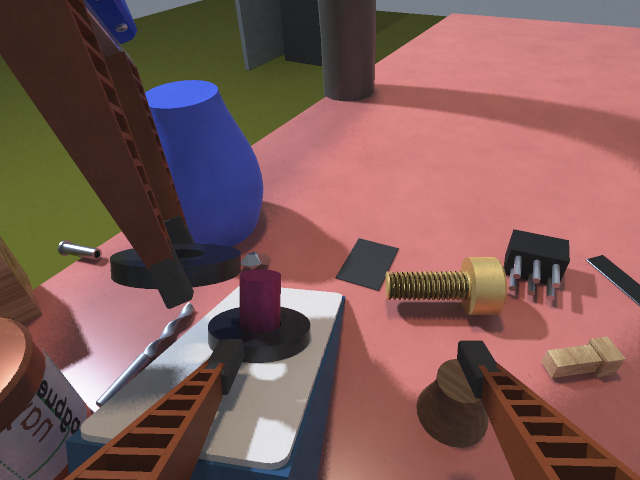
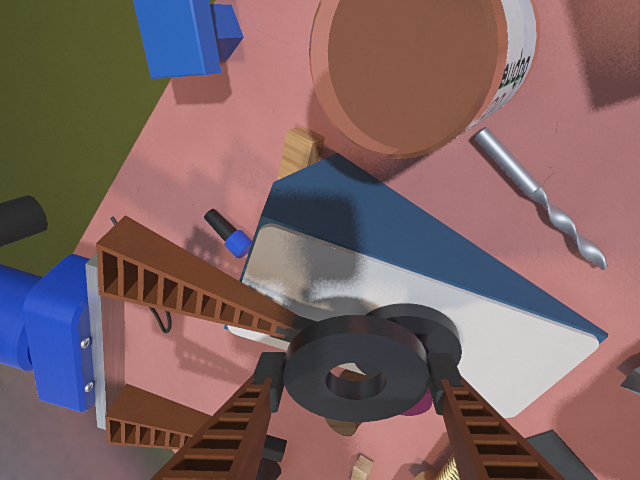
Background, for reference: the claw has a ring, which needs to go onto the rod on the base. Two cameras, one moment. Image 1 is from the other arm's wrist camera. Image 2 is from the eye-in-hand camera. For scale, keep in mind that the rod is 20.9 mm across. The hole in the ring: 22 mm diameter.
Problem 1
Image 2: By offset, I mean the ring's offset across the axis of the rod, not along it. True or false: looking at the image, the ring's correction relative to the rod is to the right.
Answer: True

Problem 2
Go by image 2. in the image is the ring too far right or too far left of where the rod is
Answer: too far left

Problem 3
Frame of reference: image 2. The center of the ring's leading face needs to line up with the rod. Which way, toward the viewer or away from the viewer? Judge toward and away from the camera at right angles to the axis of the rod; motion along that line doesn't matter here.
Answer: Away

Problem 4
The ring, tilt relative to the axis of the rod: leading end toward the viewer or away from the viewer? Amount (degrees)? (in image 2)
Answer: 0°

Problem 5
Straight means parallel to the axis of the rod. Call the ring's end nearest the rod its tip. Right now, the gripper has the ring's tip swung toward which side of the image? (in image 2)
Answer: Left

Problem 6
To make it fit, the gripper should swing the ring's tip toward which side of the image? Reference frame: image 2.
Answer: Right

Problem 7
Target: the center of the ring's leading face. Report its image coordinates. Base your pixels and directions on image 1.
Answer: (179, 272)

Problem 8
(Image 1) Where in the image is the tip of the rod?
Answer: (260, 275)

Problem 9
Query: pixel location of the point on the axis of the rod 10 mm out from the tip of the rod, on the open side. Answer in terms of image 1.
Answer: (260, 255)

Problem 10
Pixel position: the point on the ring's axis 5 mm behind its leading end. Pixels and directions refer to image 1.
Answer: (178, 261)

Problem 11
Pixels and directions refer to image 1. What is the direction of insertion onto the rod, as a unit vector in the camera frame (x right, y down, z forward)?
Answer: [-0.04, 0.98, 0.21]

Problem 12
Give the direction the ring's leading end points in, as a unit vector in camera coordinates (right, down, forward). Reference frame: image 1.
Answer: [-0.02, 0.99, 0.16]

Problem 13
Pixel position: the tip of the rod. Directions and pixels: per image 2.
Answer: (407, 402)

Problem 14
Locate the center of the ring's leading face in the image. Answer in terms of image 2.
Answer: (355, 363)

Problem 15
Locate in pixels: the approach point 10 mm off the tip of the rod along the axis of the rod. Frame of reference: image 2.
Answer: (408, 423)

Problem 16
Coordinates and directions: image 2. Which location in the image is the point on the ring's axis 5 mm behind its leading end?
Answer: (355, 374)

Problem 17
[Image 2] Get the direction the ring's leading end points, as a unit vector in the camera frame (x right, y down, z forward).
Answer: [0.05, -0.61, 0.79]

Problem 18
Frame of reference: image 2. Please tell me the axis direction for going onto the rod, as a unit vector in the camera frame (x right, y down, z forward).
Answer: [0.10, -0.61, 0.78]

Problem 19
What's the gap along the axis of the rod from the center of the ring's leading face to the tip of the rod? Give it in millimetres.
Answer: 9 mm

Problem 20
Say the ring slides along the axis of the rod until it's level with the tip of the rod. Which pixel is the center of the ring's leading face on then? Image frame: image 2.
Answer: (356, 344)

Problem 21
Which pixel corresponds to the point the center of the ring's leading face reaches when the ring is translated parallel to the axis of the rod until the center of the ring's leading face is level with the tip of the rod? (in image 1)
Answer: (179, 292)
